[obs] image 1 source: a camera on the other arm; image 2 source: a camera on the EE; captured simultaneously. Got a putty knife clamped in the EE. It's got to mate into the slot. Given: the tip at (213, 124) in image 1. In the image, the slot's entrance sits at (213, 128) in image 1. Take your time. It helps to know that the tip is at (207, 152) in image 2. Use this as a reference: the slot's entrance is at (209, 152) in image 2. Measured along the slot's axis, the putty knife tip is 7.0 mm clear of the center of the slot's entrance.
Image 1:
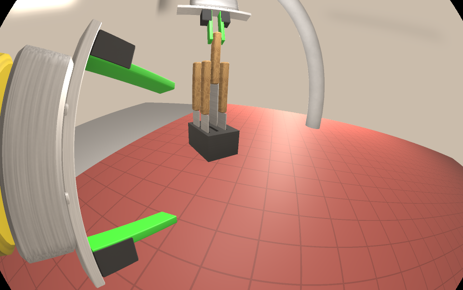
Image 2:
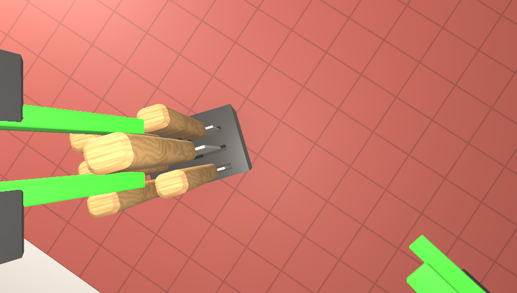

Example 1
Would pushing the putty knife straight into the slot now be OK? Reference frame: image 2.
Yes. It's lined up and straight, so slide it straight in.
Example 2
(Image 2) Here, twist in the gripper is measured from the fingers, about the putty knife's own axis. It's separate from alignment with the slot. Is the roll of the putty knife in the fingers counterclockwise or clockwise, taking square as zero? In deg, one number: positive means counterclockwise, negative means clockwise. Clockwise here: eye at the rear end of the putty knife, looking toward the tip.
15.4
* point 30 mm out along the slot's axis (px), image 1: (213, 111)
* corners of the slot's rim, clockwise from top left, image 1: (207, 126), (210, 126), (219, 131), (216, 131)
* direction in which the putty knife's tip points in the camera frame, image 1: [-0.06, 0.90, 0.43]
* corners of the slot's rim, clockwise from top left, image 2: (191, 154), (225, 144), (227, 150), (193, 159)
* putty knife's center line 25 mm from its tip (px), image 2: (200, 152)
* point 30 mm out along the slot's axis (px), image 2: (201, 151)
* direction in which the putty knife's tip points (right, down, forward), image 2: [0.03, 0.02, 1.00]
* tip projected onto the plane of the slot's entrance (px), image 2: (208, 152)
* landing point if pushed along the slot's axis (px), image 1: (213, 128)
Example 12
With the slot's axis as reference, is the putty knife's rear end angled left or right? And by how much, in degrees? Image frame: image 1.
0.4° left
